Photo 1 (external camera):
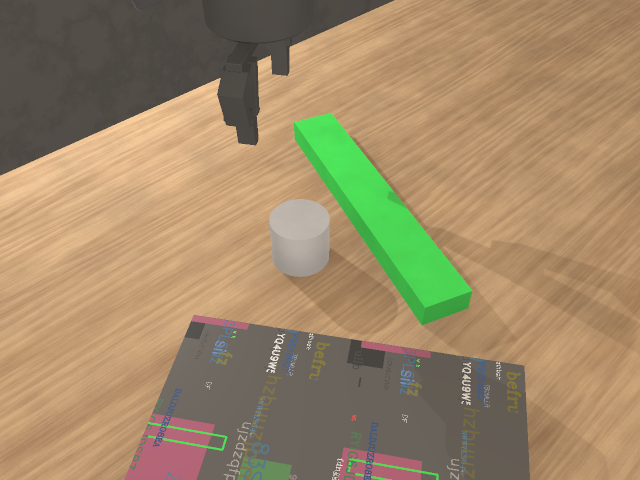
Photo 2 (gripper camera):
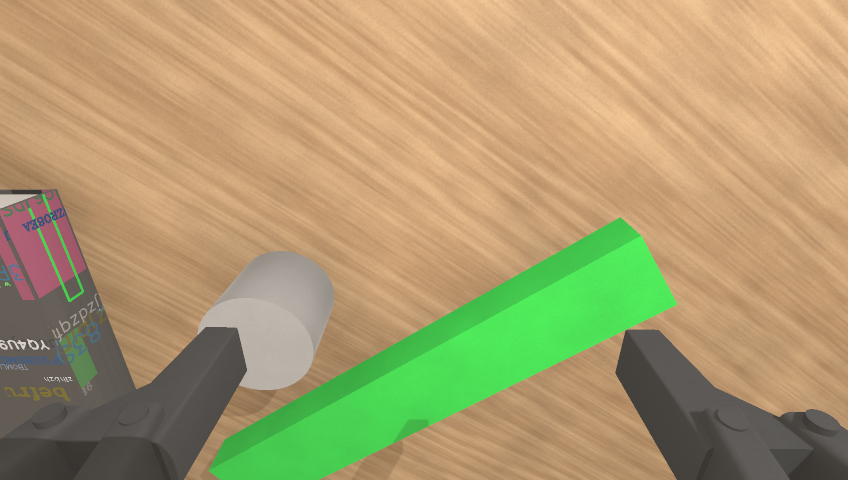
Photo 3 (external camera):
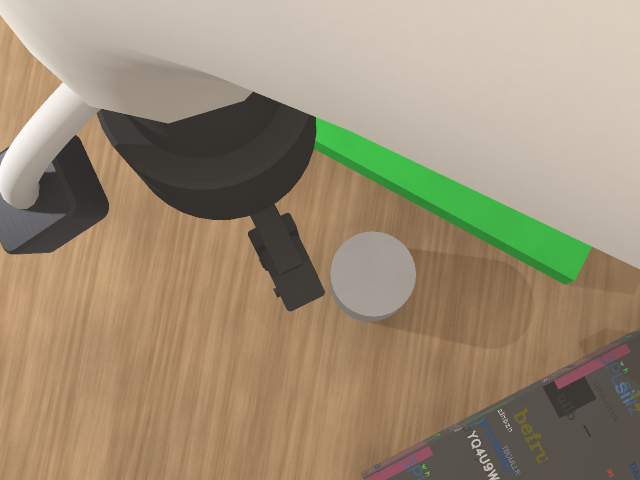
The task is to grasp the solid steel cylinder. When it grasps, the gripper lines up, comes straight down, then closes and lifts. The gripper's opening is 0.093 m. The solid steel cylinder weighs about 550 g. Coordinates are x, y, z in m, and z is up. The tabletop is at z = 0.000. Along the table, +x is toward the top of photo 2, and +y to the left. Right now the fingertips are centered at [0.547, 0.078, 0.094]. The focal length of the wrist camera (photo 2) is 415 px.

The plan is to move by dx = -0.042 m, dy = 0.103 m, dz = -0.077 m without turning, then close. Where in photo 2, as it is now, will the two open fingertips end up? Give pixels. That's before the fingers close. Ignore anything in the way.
[105, 311] and [306, 312]

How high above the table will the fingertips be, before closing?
0.017 m

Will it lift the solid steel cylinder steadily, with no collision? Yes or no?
No

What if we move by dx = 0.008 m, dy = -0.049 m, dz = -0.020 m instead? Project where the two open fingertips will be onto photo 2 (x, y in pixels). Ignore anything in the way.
[440, 281] and [775, 283]

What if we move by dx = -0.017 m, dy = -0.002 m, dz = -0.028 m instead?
[294, 336] and [581, 337]
